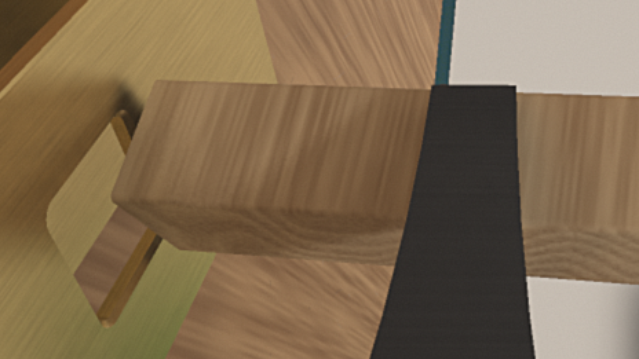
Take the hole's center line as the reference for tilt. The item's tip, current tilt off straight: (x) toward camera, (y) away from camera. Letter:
y
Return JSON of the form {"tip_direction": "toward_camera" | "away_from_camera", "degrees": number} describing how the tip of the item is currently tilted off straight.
{"tip_direction": "away_from_camera", "degrees": 6}
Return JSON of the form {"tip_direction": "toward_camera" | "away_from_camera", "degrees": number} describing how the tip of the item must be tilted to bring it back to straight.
{"tip_direction": "toward_camera", "degrees": 6}
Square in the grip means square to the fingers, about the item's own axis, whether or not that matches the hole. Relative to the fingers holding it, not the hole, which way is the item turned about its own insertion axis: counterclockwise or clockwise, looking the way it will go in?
Counterclockwise
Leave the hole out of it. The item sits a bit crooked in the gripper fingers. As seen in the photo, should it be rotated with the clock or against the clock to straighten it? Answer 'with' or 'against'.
with
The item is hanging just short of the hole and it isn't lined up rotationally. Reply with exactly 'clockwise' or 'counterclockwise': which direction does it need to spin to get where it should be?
clockwise
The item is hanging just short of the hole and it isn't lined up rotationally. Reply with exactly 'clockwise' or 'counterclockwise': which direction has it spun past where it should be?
counterclockwise
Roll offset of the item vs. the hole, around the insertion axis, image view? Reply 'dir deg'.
ccw 23
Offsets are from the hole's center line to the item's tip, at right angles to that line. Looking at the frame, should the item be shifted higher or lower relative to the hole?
Lower
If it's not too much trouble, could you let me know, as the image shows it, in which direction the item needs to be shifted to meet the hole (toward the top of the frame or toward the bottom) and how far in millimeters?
Toward the bottom of the frame, 8.8 mm
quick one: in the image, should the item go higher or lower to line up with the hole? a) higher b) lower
b
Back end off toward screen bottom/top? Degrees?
Toward screen bottom, 2°
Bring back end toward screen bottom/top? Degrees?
Toward screen top, 2°
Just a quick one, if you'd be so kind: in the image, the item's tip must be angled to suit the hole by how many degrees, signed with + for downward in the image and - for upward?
+2°
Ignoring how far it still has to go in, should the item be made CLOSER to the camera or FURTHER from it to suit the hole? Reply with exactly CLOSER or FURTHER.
CLOSER
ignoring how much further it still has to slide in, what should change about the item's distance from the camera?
make it closer
